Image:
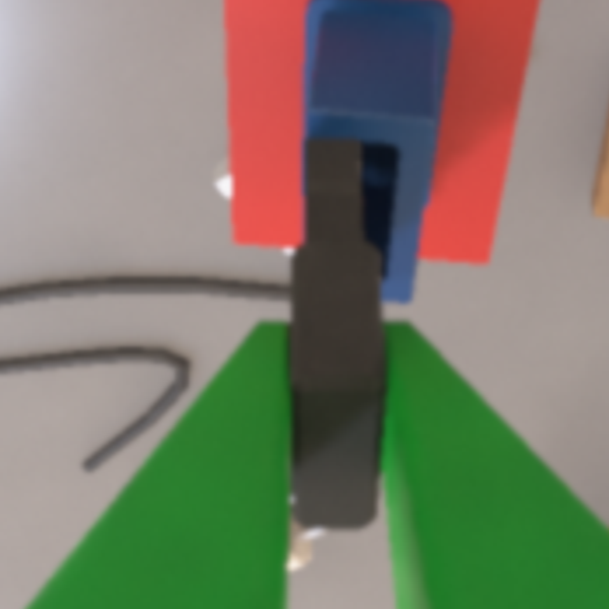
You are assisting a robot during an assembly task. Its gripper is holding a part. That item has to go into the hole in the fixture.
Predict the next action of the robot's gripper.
Tilt the part's tail end 5° left, pivoting on its tip. Shift the part 0.44 cm right and 0.21 cm away from the camera. Then guide it straight in.
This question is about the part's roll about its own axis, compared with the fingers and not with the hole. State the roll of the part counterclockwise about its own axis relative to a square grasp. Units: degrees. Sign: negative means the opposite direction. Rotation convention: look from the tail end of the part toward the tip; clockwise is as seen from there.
0
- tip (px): [330, 202]
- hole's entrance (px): [363, 216]
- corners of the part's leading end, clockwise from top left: [304, 137], [358, 138], [353, 260], [304, 260]
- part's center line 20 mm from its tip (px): [332, 316]
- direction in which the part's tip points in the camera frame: [-0.04, -0.77, 0.64]
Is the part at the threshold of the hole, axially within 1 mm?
yes
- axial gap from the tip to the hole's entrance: 0.05 cm
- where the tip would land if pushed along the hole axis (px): [330, 199]
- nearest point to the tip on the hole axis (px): [363, 218]
